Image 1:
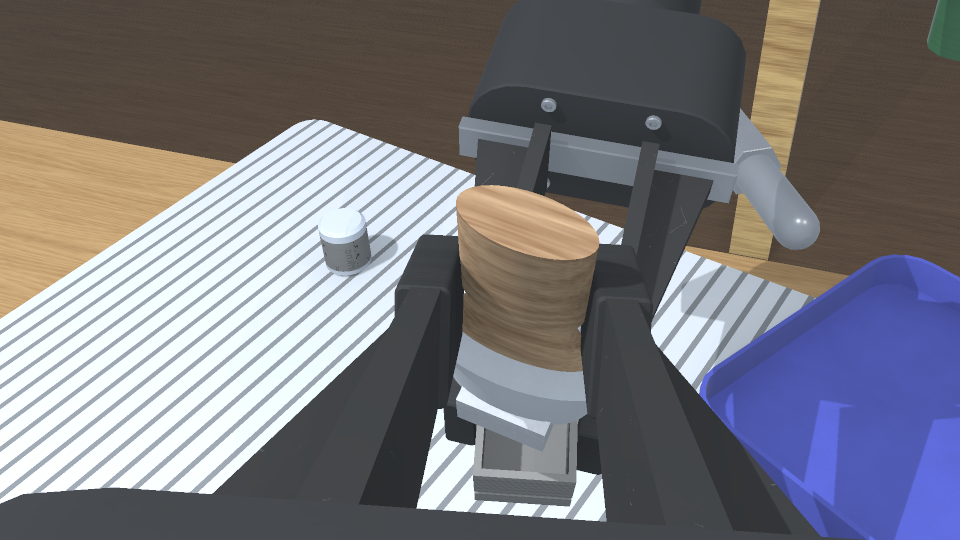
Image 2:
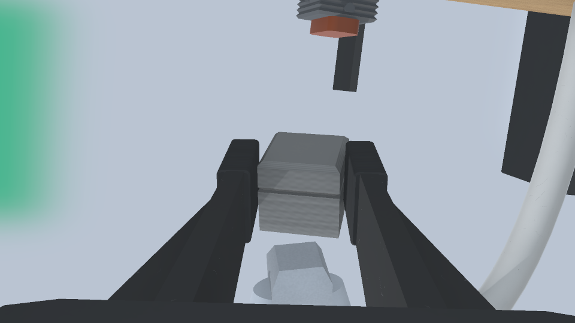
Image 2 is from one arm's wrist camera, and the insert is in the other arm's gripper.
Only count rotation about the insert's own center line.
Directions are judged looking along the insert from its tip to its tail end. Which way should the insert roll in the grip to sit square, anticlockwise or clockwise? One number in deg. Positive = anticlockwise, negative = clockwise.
-19

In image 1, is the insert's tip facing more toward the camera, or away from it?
away
